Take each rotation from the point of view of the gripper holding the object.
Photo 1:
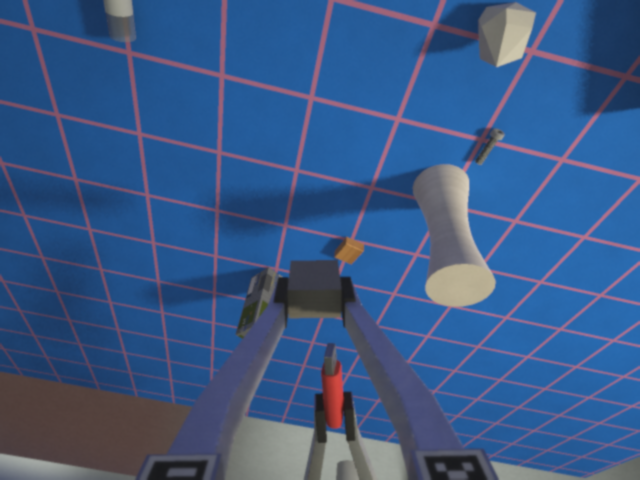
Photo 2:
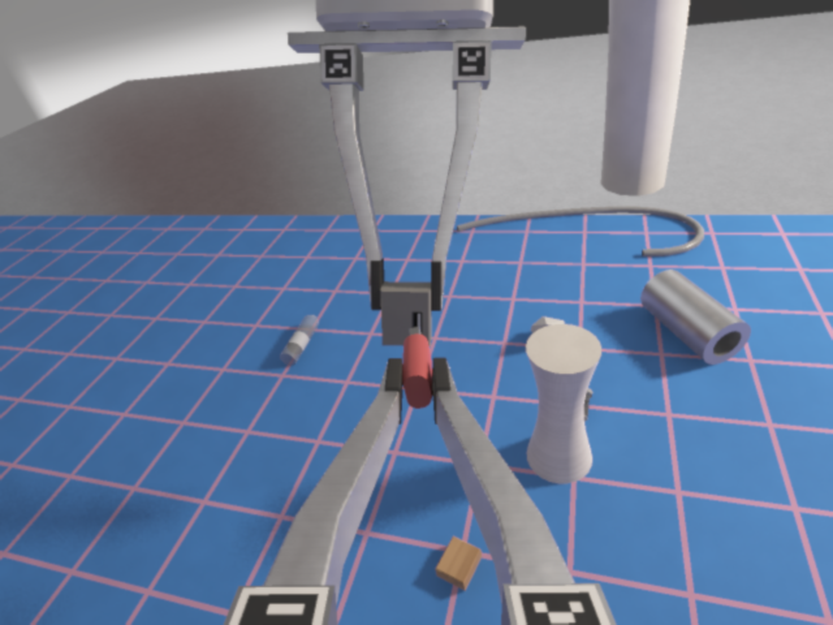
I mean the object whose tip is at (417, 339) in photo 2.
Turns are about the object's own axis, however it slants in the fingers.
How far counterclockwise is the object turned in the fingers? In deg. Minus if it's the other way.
12
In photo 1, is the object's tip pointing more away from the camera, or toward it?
toward
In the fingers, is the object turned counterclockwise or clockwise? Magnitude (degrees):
counterclockwise, 12°
